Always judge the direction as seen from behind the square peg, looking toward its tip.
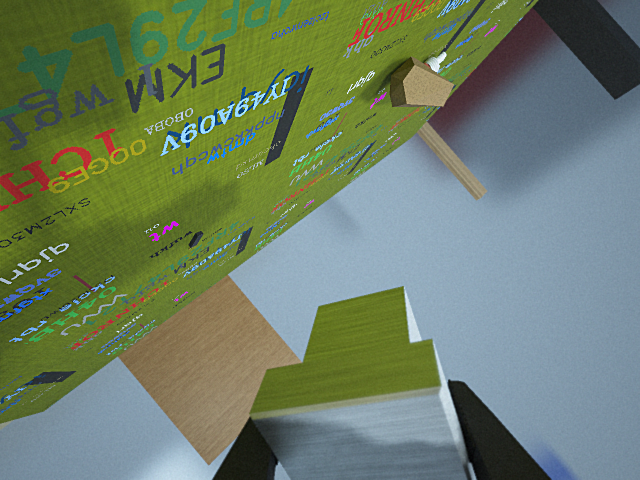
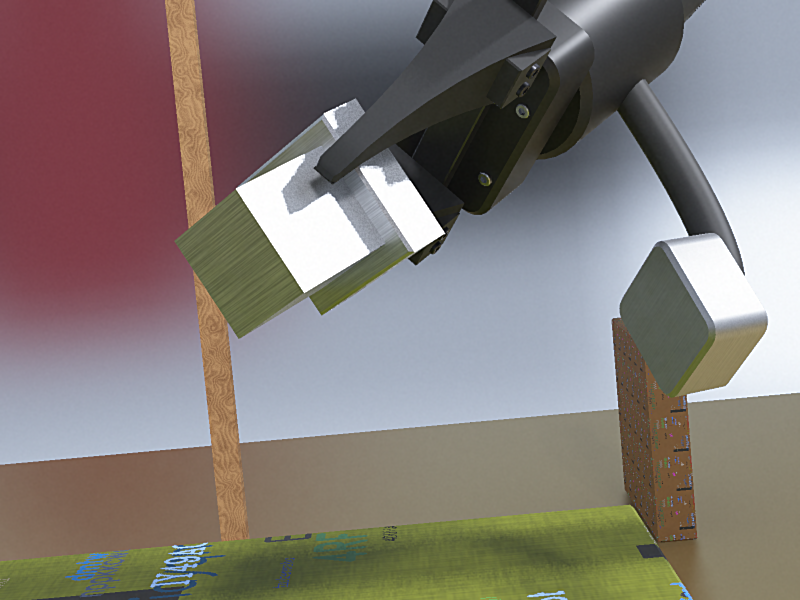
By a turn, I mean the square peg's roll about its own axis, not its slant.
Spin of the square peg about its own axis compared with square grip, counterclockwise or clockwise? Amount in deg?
Counterclockwise, 18.2°
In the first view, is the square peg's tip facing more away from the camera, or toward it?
Away
